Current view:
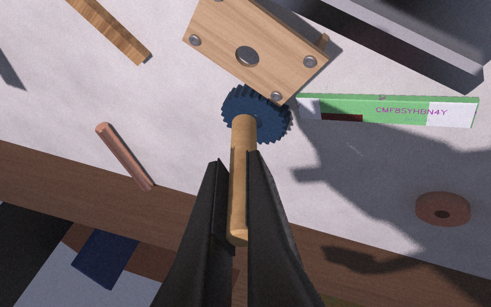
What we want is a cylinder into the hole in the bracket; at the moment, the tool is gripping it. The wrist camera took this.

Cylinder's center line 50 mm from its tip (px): (242, 218)
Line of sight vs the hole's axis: 42 degrees

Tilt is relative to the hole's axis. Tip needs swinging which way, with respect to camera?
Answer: Toward the camera.

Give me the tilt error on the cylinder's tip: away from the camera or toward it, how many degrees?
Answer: Away from the camera, 13°
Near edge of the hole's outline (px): (251, 47)
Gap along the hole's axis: 23 mm
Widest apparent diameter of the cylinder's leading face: 20 px
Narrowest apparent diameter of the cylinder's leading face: 15 px
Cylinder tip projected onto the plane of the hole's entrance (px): (260, 88)

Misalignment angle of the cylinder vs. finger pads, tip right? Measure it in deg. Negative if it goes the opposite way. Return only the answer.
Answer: 0
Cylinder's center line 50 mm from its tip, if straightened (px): (196, 218)

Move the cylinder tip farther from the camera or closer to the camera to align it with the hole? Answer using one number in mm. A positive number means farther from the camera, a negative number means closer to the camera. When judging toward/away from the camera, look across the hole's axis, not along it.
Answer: -13

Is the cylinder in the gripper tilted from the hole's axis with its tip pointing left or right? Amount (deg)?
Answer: Left, 16 degrees

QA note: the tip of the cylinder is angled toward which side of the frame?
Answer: Left
